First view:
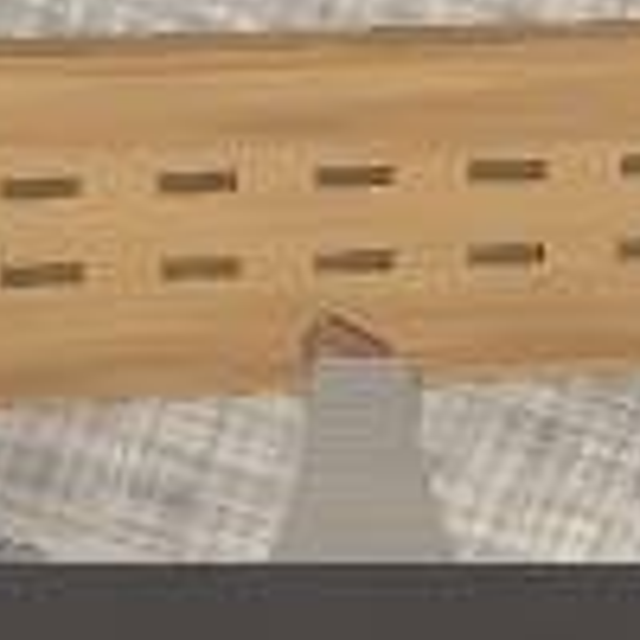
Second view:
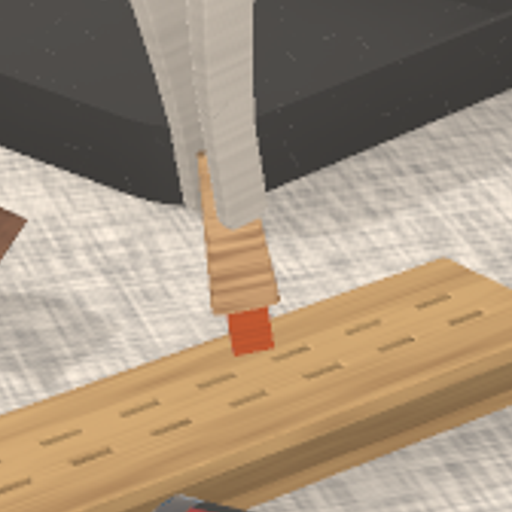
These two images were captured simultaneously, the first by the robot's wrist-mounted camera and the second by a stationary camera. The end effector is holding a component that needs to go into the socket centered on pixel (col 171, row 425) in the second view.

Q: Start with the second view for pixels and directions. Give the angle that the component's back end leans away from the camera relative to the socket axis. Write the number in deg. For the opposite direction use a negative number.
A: 0

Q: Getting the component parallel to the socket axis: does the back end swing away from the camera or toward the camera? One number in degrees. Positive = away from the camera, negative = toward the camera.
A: 0

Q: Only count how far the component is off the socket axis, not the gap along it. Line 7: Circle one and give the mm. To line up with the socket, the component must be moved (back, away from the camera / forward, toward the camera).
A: Forward, toward the camera, 6.4 mm

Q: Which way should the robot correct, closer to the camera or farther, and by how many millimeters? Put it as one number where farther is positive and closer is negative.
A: -6.4 mm

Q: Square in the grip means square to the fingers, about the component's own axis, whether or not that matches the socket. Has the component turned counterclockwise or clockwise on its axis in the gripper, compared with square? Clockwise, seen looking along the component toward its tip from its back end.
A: clockwise

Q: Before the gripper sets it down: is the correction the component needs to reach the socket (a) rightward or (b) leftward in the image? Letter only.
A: b

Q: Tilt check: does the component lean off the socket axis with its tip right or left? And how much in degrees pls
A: right, 6 degrees

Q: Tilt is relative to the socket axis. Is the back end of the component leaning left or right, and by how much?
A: Left, 6°

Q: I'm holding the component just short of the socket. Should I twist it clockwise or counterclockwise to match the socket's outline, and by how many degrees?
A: Counterclockwise, 28 degrees.

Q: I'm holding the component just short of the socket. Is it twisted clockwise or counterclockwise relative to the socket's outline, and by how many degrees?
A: Clockwise, 28 degrees.
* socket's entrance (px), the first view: [201, 270]
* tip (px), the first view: [357, 333]
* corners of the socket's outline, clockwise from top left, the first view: [162, 262], [239, 259], [239, 278], [163, 281]
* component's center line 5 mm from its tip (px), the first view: [358, 346]
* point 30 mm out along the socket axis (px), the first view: [213, 361]
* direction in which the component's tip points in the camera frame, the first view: [-0.02, -0.22, 0.98]
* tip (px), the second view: [253, 351]
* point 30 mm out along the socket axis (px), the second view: [163, 285]
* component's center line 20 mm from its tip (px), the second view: [238, 258]
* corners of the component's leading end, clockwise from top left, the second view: [233, 353], [272, 346], [273, 348], [234, 356]
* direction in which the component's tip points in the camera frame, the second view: [0.14, 0.81, 0.56]
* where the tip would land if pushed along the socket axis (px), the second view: [256, 406]
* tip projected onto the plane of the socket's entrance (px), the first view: [344, 298]
